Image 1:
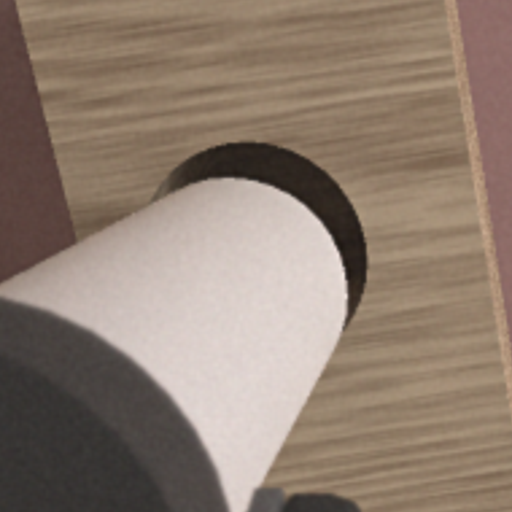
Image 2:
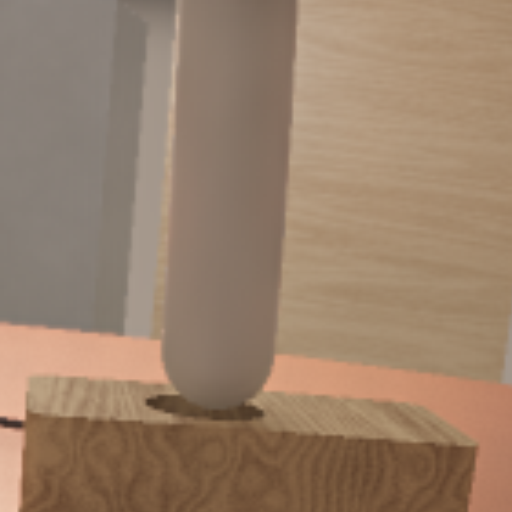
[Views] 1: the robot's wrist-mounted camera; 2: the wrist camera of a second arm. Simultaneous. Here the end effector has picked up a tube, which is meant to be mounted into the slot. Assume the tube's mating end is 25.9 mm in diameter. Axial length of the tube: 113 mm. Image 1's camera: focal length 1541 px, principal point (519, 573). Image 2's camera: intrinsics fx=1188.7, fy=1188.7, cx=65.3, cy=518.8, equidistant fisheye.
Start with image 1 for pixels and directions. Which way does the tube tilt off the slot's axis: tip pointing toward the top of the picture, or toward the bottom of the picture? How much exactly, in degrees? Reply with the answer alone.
Down, 1.5°

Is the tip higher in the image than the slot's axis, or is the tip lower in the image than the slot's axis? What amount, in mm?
Lower, 2.0 mm

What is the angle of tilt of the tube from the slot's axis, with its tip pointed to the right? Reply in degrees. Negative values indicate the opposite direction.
1.0

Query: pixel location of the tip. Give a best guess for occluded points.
(252, 275)

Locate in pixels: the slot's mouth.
(253, 258)

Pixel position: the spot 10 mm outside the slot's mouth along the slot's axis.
(241, 274)

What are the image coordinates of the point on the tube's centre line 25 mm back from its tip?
(215, 313)

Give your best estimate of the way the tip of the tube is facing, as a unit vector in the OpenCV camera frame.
[0.00, -0.34, 0.94]

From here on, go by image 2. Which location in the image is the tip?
(213, 407)

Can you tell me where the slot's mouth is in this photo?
(205, 407)

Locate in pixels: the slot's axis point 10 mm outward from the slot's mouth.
(209, 364)

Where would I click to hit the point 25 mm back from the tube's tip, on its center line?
(221, 298)

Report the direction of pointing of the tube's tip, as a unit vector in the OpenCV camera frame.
[-0.04, 0.95, 0.30]

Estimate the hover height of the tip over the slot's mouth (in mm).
0.2 mm

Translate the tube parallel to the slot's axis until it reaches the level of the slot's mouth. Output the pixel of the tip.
(213, 408)

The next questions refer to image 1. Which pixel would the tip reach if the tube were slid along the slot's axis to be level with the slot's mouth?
(252, 275)

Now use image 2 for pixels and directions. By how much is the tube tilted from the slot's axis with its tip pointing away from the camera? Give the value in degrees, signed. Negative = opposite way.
1.0
